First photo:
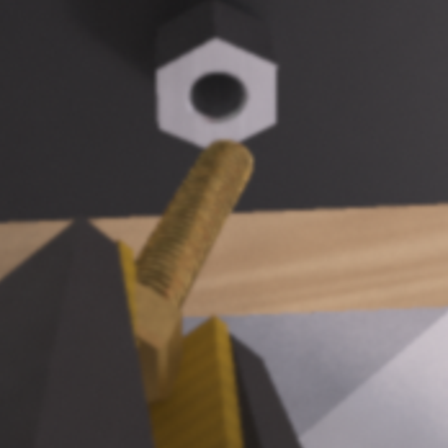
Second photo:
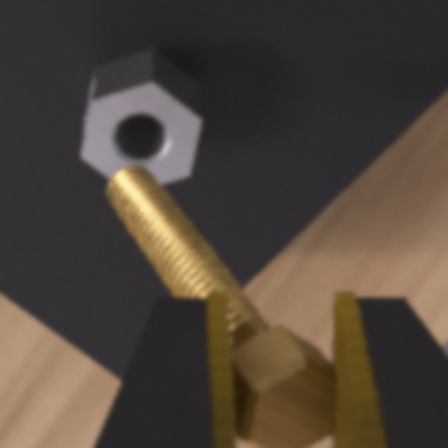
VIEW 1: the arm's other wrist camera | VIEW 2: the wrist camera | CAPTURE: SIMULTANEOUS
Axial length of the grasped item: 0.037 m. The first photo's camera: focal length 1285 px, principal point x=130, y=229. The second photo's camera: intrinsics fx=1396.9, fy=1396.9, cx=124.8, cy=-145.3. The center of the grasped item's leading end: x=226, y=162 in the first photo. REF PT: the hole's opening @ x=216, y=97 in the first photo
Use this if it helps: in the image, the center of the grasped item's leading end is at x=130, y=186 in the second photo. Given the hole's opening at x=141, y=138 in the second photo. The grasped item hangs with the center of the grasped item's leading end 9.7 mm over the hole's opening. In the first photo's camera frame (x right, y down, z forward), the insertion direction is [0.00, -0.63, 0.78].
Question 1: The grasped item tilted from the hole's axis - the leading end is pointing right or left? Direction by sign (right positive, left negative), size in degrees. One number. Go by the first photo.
15
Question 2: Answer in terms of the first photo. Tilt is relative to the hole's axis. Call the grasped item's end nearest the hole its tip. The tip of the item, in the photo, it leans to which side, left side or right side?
right
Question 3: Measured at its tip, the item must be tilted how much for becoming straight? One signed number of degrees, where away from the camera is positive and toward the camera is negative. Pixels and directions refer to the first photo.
-15°
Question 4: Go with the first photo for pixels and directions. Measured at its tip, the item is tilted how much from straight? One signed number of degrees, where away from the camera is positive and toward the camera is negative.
+15°
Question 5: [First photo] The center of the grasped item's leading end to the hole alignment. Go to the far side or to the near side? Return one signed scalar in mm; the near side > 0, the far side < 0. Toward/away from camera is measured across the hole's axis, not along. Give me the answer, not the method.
0.8
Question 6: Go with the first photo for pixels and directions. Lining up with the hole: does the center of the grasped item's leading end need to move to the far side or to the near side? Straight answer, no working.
Near side
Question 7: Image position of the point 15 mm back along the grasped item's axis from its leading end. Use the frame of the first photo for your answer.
x=188, y=230
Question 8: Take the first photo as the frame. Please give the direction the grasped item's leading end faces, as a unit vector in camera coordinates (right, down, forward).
[0.28, -0.42, 0.86]
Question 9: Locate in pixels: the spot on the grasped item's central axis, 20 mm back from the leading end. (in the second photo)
x=208, y=293
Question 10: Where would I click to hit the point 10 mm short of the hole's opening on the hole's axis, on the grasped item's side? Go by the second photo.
x=139, y=190
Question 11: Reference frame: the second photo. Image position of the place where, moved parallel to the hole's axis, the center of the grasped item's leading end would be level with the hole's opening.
x=132, y=137
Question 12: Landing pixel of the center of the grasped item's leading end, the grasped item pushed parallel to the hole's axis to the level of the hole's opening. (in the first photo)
x=220, y=104
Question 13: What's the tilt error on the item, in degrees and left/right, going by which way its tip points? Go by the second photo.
20° left
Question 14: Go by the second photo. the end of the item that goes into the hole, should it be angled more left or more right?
right
